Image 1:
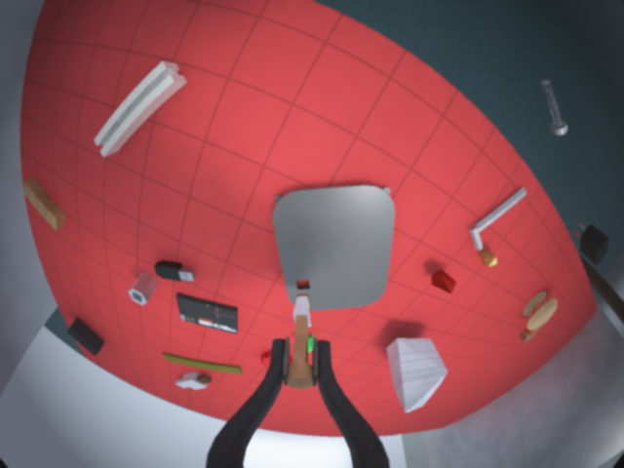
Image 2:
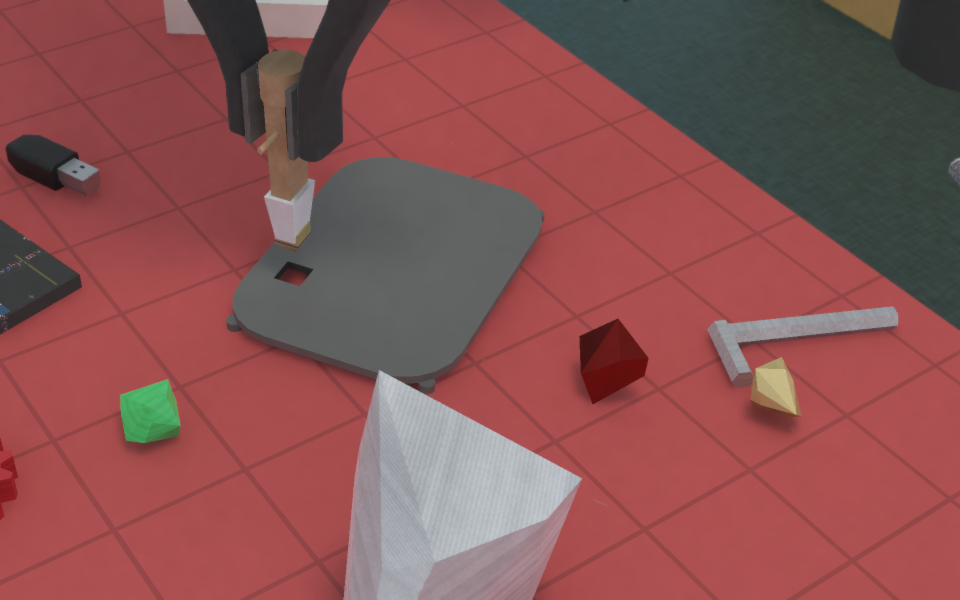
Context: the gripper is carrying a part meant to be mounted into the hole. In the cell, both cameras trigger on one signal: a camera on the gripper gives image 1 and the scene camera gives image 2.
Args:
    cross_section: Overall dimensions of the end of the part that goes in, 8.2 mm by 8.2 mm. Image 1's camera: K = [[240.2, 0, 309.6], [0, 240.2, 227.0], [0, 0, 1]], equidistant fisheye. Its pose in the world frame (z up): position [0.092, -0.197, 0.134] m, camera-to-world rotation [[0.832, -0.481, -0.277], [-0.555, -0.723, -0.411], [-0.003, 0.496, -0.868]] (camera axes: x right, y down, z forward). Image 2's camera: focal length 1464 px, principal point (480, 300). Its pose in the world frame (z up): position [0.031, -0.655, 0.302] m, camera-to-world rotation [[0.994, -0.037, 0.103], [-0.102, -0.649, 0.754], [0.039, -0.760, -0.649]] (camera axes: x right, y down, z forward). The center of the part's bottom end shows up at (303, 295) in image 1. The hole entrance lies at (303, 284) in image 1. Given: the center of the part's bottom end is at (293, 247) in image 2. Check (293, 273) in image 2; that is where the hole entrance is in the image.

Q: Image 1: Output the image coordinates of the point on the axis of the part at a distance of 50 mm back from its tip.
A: (300, 357)

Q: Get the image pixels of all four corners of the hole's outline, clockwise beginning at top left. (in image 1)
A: (295, 280), (308, 279), (310, 288), (297, 289)

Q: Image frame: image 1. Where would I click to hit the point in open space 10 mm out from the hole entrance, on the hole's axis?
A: (302, 294)

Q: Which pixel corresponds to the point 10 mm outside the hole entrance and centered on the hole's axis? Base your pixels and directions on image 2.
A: (292, 248)

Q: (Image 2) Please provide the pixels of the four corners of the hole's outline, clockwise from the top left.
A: (287, 261), (313, 269), (299, 286), (273, 278)

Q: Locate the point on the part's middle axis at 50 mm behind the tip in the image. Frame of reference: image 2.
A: (285, 111)

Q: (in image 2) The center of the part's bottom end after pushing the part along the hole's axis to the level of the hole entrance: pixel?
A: (294, 273)

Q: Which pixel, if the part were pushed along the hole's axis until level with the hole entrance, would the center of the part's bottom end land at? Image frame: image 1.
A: (303, 284)

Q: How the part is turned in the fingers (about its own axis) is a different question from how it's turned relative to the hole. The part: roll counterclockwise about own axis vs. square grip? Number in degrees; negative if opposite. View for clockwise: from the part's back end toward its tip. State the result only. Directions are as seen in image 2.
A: +8

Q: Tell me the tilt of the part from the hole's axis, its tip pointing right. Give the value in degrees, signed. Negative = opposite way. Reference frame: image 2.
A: 0

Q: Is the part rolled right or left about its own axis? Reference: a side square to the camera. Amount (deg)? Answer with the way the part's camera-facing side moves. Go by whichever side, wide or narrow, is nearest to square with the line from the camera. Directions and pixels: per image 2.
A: Left, 30 degrees
